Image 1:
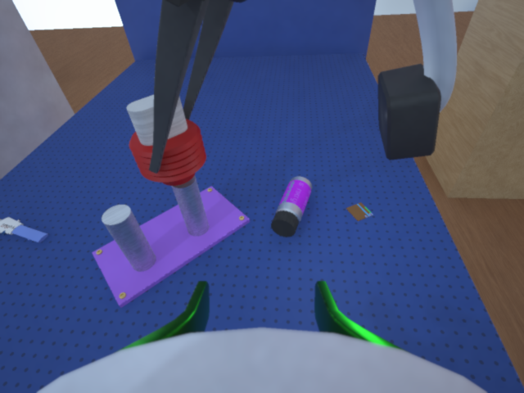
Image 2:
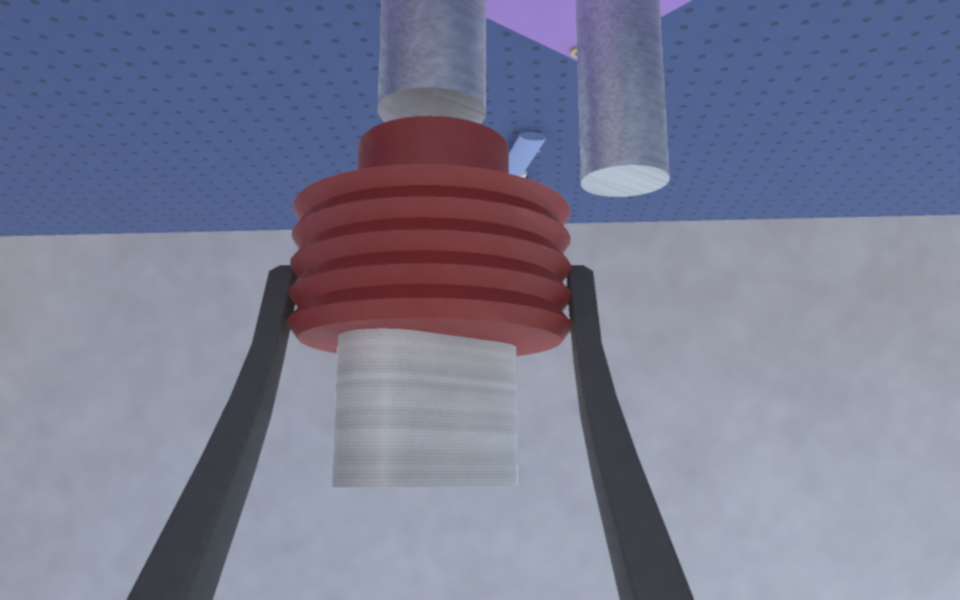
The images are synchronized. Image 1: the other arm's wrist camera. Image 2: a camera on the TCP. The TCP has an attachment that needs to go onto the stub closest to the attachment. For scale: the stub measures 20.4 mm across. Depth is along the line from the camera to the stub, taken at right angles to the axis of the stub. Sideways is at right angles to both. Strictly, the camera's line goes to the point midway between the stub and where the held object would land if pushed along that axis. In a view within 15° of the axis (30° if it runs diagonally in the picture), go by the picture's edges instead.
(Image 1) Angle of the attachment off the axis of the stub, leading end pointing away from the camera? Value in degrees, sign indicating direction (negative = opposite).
0.0
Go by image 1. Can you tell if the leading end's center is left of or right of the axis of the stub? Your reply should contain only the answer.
Left
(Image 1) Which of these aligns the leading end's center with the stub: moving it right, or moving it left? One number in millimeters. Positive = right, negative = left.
+3
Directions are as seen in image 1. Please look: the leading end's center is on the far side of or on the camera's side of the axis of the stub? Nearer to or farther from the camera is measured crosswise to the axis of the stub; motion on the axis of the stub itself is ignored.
Far side
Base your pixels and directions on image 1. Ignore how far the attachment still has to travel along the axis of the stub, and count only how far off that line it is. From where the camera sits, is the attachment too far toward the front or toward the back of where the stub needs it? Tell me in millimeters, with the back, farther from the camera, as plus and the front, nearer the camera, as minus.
+1 mm
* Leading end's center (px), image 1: (177, 174)
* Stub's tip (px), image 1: (183, 179)
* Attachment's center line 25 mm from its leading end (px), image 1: (169, 148)
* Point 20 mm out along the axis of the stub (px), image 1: (176, 160)
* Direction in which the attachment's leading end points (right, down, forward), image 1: [0.06, 0.72, 0.69]
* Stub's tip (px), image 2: (432, 113)
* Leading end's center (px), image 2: (434, 148)
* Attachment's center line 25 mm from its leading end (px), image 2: (432, 275)
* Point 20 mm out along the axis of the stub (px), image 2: (430, 214)
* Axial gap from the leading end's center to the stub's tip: 6 mm
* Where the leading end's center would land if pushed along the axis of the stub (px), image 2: (434, 119)
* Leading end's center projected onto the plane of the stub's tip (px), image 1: (179, 179)
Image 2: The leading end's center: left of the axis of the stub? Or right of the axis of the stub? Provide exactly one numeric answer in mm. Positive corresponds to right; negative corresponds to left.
0
